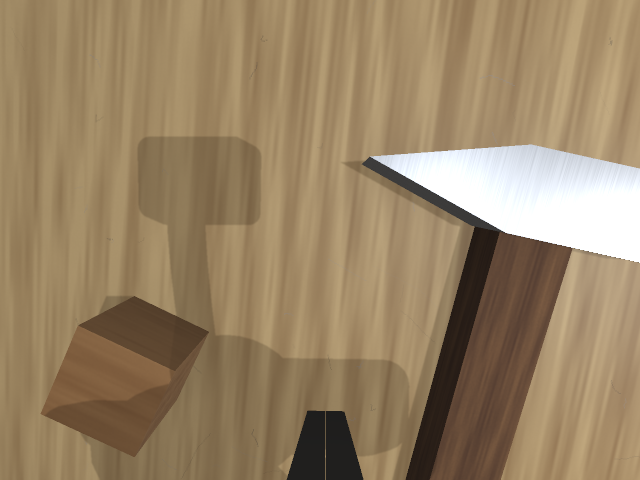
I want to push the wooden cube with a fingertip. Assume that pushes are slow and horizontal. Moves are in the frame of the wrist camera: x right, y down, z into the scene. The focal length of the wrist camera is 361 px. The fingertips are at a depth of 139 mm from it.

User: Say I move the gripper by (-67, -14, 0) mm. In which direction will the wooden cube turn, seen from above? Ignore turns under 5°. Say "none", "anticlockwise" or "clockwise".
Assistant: none

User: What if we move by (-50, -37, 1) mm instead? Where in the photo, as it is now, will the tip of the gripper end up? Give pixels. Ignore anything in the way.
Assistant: (198, 321)
